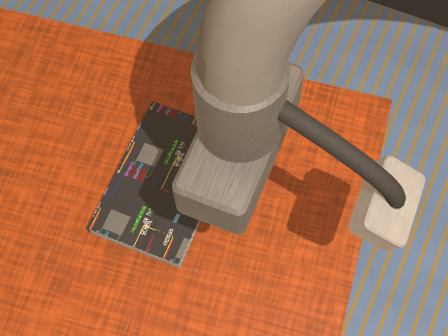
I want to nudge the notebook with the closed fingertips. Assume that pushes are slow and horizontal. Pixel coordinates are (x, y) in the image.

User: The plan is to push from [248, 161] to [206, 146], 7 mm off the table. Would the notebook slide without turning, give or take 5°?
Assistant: No.
